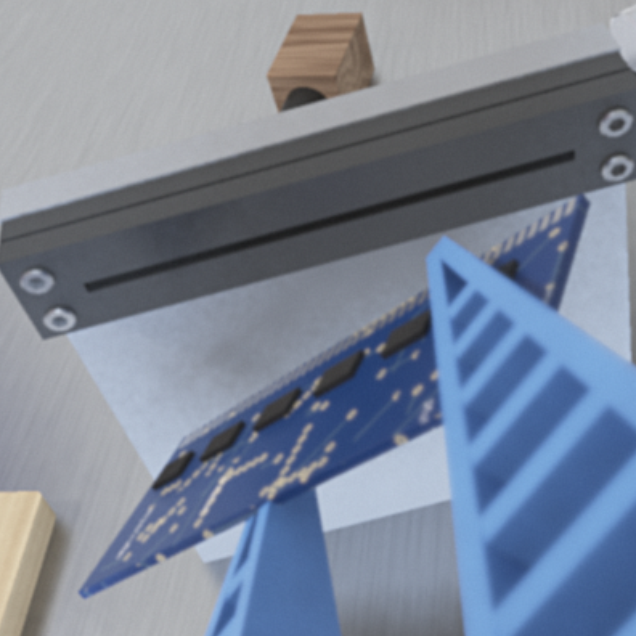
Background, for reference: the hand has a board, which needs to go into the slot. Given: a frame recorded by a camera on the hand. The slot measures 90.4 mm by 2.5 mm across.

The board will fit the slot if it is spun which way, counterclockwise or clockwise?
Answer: clockwise
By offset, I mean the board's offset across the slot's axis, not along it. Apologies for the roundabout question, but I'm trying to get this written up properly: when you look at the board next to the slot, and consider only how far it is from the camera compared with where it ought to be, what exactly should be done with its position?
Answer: Move it farther from the camera
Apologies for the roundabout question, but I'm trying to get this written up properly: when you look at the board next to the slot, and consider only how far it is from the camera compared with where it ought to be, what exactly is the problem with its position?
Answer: It's too close to the camera
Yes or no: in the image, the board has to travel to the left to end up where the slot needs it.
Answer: No
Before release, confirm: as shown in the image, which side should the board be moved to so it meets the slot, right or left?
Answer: Right
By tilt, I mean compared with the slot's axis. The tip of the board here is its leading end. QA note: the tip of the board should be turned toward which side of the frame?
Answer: Left
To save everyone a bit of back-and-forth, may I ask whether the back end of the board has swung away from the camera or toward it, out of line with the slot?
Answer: Toward
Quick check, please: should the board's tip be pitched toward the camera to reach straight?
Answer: Yes
